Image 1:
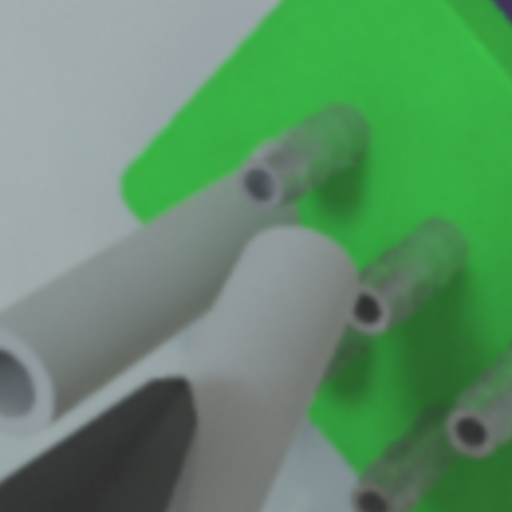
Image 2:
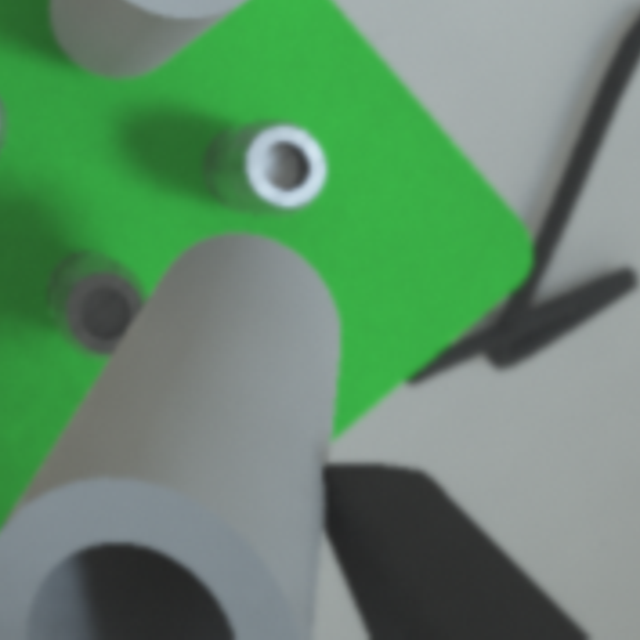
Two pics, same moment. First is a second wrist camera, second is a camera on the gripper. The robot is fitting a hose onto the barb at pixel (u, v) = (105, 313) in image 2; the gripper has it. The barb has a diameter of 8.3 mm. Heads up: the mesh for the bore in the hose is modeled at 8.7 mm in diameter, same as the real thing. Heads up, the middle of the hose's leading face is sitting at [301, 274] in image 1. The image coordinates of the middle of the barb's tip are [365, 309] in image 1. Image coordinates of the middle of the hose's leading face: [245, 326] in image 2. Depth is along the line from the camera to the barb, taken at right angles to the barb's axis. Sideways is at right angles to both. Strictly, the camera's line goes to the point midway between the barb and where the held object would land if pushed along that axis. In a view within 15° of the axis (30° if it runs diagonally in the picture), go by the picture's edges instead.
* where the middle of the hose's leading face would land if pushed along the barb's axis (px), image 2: [220, 313]
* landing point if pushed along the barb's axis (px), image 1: [353, 235]
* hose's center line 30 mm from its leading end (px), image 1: [208, 457]
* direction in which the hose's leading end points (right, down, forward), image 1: [0.22, -0.61, 0.76]
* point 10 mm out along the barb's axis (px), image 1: [325, 343]
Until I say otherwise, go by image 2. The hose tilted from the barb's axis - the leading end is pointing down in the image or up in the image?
up
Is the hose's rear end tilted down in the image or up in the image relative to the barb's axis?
down
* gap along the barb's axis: 12.2 mm
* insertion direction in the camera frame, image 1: [0.41, -0.39, 0.82]
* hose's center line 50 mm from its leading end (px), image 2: [144, 617]
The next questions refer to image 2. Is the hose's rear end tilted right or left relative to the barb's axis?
left
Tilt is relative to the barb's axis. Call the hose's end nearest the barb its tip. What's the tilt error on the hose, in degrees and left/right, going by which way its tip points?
14° right
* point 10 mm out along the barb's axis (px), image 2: [115, 323]
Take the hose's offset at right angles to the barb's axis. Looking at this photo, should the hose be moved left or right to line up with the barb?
It should be moved left.
